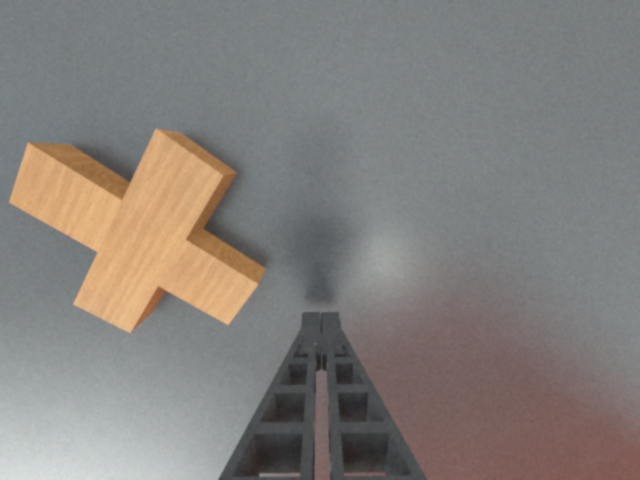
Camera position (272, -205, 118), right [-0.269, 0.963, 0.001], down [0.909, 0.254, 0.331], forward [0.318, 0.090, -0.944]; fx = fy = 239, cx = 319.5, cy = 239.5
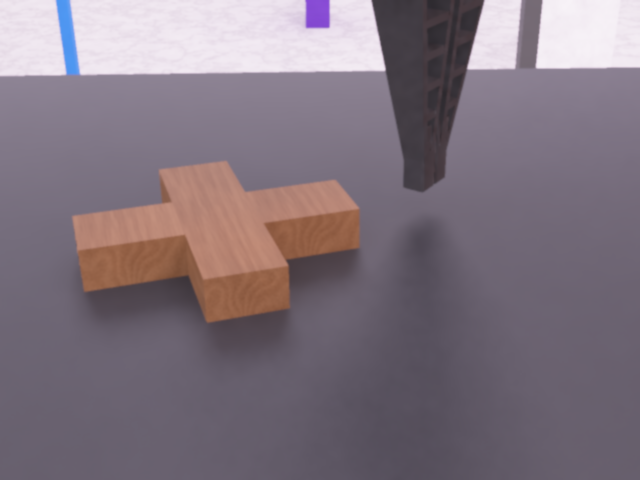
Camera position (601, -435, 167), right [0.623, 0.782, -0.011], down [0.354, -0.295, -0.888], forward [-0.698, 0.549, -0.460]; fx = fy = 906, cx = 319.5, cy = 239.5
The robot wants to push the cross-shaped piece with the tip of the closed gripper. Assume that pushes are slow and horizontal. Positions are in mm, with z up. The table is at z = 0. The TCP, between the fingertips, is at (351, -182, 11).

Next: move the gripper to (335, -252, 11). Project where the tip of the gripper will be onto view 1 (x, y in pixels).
(192, 259)

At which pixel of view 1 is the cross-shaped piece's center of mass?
(153, 239)

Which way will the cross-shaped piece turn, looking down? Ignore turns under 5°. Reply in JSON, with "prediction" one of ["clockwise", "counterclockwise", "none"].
{"prediction": "none"}

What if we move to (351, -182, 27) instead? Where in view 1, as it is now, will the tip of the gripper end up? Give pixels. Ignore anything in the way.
(321, 341)
